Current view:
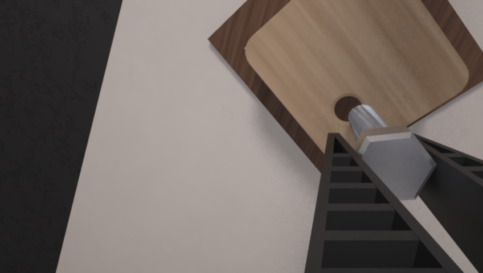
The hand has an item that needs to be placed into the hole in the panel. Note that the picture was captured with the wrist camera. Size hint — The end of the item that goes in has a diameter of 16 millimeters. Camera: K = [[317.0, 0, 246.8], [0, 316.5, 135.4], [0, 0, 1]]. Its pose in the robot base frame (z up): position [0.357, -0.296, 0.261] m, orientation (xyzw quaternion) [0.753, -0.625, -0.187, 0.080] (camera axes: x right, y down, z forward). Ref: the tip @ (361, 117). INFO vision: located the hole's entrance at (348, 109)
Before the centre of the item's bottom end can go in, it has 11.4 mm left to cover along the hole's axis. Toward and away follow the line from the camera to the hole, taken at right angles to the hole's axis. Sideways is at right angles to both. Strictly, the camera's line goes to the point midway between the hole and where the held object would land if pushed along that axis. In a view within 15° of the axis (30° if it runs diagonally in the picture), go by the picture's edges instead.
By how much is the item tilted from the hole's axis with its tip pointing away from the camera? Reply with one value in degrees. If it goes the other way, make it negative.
6
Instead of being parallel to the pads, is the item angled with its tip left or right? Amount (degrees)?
13 degrees right
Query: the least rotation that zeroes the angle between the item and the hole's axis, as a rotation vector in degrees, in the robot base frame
[3, -5, 0]
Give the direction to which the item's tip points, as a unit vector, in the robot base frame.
[-0.09, -0.05, -1.00]
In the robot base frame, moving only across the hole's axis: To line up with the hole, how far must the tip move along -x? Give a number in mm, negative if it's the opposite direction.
-0.2
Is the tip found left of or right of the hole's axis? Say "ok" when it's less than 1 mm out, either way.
right
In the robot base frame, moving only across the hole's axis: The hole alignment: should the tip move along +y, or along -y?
+y
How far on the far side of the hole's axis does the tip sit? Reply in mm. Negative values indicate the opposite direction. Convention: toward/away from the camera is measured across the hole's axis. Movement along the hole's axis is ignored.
4.3
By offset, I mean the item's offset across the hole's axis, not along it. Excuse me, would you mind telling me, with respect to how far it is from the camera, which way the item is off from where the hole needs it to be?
Too far from the camera
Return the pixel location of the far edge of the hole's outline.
(353, 121)
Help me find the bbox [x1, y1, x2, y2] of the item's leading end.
[349, 105, 374, 129]
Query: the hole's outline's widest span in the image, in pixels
28
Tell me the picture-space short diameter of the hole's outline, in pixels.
26
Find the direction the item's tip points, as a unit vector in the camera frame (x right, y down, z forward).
[0.22, -0.27, 0.94]
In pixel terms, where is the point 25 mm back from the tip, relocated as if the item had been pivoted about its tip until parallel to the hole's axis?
(368, 131)
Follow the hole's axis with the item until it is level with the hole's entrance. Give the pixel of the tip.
(359, 112)
